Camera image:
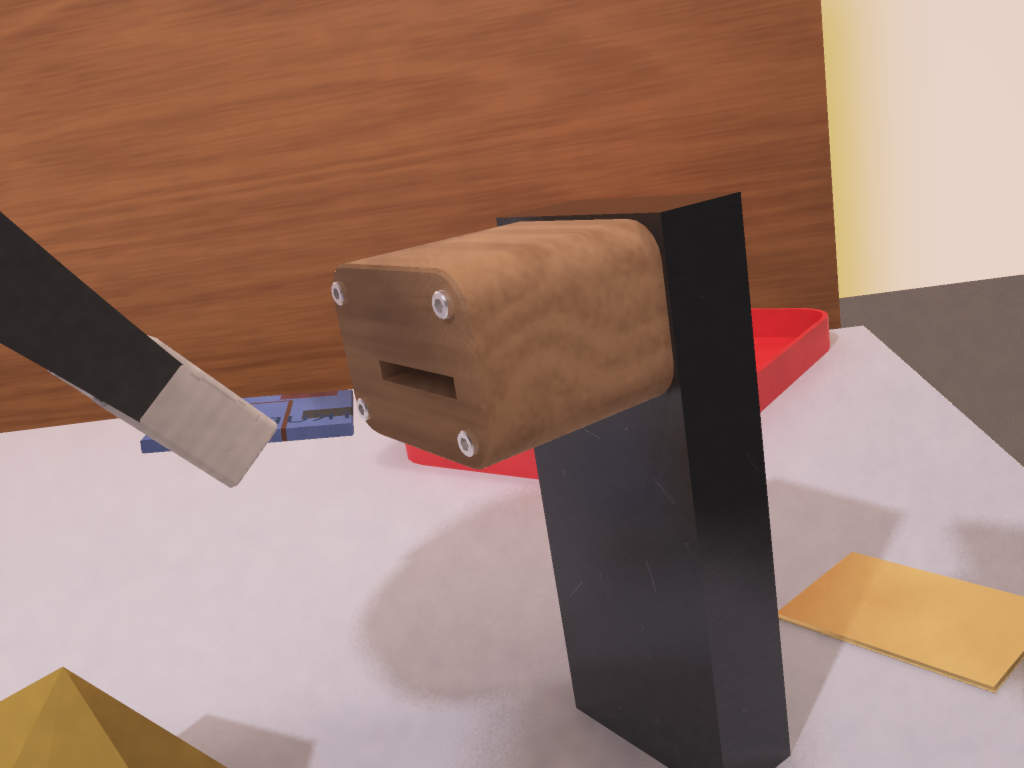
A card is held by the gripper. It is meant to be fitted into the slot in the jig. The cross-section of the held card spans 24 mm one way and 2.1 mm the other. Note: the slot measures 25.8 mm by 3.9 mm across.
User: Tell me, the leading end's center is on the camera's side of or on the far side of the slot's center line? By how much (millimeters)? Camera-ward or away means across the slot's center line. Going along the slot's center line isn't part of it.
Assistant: 3 mm to the far side

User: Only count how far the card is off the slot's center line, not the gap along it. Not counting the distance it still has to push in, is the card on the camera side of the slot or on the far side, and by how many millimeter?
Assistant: On the far side, 3 mm.

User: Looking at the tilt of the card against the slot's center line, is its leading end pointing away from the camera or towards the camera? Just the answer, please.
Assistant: towards

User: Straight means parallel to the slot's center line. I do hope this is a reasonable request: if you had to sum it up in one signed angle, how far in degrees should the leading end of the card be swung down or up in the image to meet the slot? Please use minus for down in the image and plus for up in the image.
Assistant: +14°

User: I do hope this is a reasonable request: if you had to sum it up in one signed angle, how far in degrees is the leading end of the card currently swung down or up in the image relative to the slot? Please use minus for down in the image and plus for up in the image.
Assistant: -14°
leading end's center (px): (353, 410)
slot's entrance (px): (415, 378)
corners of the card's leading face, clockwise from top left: (352, 389), (353, 400), (353, 435), (352, 422)
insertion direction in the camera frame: [0.79, -0.29, 0.54]
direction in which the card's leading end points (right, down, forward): [0.98, -0.08, 0.16]
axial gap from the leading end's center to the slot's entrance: 12 mm
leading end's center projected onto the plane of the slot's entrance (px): (411, 391)
